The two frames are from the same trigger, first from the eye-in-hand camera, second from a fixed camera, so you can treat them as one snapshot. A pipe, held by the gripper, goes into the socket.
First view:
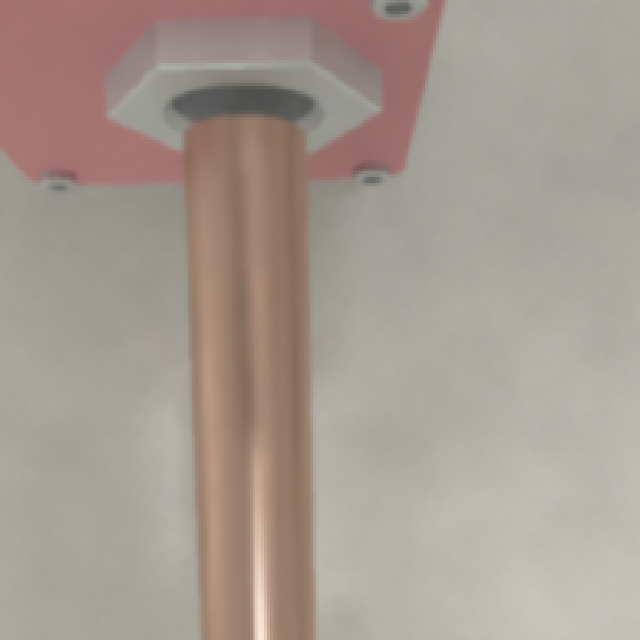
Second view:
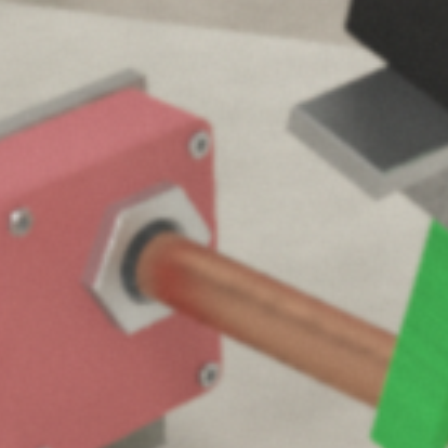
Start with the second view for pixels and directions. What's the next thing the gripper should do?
It's lined up and straight, so push it straight in.
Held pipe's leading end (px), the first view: [244, 138]
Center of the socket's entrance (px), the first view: [243, 116]
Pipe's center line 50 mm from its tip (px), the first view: [255, 526]
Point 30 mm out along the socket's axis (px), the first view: [250, 355]
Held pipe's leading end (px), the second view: [163, 265]
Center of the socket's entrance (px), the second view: [155, 261]
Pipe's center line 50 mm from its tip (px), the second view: [323, 342]
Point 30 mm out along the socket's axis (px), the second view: [248, 306]
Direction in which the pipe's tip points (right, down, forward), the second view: [-0.74, -0.36, 0.58]
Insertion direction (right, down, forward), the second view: [-0.74, -0.36, 0.58]
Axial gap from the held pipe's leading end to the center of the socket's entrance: 2.7 mm
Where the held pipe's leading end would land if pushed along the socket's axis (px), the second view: [155, 261]
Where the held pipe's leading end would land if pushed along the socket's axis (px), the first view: [243, 116]
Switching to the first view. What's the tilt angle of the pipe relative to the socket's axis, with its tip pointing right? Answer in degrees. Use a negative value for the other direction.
0
